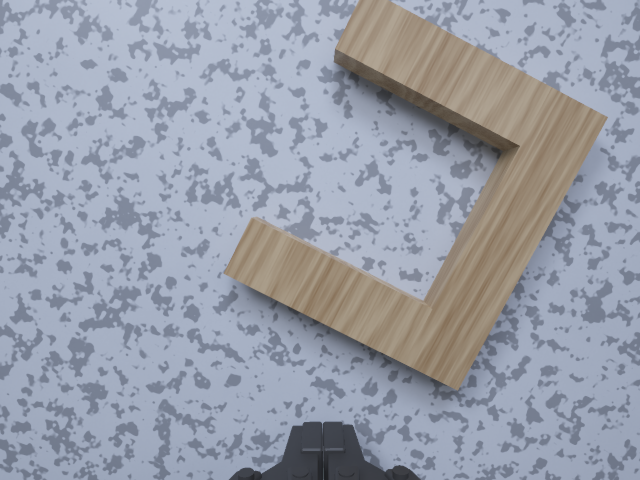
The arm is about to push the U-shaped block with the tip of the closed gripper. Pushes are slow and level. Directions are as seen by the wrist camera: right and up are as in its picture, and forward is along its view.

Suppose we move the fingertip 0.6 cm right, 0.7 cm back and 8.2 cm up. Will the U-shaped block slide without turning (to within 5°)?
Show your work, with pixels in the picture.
The push goes from (322, 438) to (340, 202).
In the picture, it goes mostly up.
The center of mass is at (431, 208).
The push's line passes left of the center of mass.
Pushing up, left of the center of mass, turns it clockwise.
Answer: No.
